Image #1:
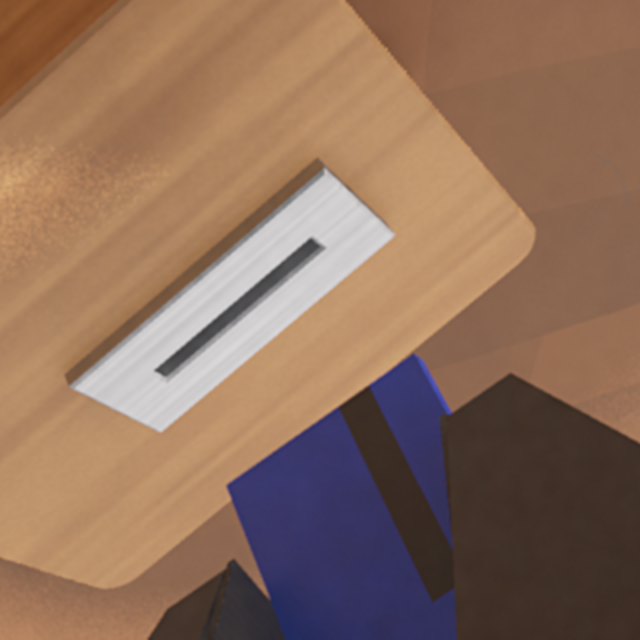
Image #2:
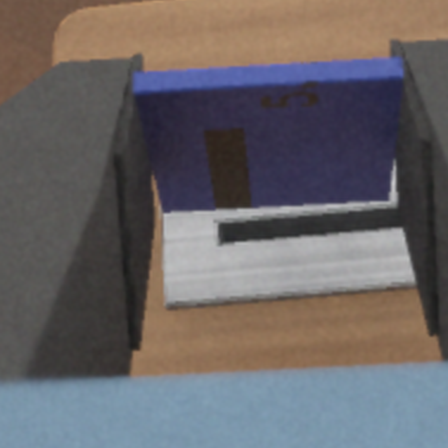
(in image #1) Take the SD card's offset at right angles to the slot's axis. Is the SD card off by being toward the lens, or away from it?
Toward the lens, 4 mm.
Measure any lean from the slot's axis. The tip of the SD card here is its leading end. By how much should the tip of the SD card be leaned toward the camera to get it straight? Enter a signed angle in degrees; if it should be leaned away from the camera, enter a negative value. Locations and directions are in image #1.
-5°
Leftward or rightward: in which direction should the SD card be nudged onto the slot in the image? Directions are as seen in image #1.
Leftward
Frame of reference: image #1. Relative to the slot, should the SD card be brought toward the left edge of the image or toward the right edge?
It should be brought toward the left edge.
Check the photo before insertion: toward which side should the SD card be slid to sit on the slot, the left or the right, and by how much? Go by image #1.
The left, 2 mm
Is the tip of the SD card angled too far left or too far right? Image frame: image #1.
Too far right
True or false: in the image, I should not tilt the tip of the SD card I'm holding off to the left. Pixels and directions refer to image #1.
False
